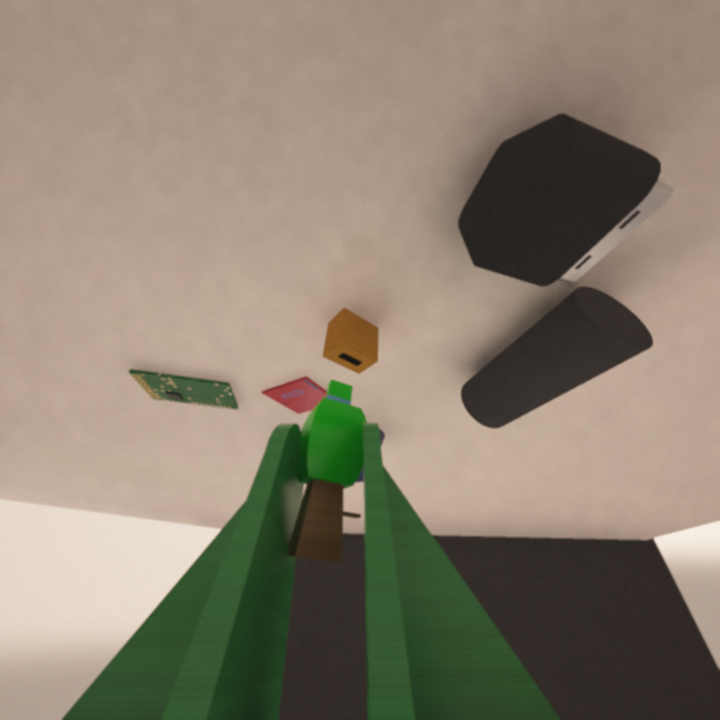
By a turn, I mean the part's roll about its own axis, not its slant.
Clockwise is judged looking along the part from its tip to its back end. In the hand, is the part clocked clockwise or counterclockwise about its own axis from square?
counterclockwise
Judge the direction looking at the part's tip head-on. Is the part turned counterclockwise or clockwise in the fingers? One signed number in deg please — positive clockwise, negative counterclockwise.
-26
